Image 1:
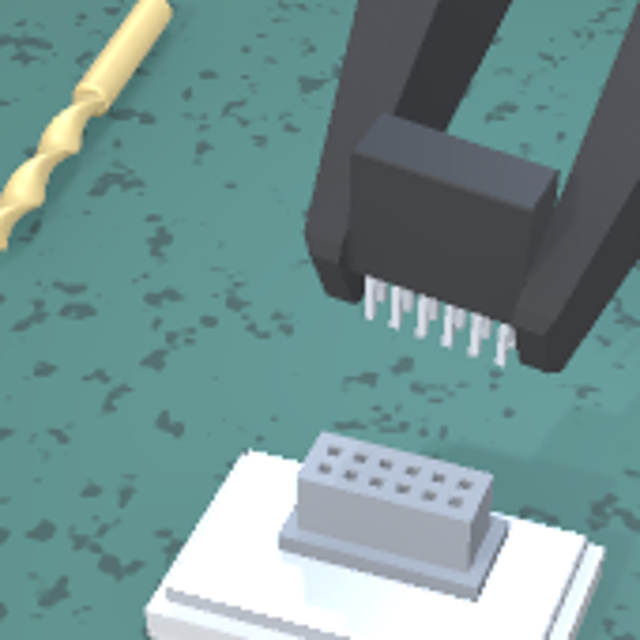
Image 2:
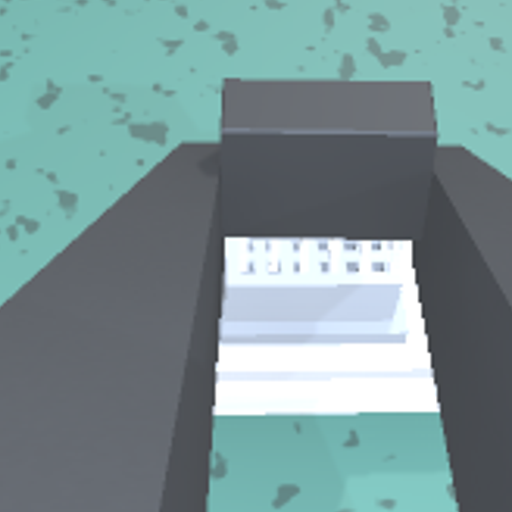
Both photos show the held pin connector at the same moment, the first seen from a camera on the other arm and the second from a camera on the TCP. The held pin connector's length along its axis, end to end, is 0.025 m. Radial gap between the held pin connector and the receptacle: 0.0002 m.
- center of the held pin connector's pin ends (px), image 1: (440, 330)
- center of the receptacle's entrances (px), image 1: (394, 475)
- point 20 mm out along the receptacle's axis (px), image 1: (396, 347)
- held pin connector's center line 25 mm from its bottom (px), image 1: (456, 159)
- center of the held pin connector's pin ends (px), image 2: (318, 257)
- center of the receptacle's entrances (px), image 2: (312, 255)
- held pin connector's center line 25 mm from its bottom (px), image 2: (328, 104)
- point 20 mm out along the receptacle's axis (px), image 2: (330, 160)
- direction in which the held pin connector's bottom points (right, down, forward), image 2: [0.00, 0.72, 0.70]
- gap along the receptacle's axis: 15.1 mm
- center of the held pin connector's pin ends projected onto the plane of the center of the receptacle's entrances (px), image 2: (305, 325)
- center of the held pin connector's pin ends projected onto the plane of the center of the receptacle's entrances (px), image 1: (437, 426)
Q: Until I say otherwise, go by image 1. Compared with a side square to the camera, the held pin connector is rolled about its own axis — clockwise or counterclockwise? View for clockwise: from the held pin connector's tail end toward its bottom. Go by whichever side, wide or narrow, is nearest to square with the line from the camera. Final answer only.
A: clockwise
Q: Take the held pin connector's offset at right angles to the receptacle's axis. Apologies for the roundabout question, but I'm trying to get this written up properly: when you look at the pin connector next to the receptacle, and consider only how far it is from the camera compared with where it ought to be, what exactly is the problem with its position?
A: It's too far from the camera
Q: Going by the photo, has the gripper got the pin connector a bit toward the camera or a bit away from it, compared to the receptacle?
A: A bit away from the camera, 9.6 mm.
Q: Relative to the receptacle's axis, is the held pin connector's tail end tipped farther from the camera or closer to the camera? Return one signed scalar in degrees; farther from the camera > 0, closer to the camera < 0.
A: -4.8
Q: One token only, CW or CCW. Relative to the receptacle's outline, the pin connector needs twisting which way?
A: CCW
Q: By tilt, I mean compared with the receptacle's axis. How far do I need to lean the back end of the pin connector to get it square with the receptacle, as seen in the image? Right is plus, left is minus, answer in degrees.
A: -2.3°
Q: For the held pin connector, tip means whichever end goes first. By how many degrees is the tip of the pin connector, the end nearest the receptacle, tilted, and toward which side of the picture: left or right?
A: 2.3° to the left
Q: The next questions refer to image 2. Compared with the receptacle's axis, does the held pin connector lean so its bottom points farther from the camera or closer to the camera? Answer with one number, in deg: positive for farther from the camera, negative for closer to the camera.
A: -2.8
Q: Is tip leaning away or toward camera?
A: toward
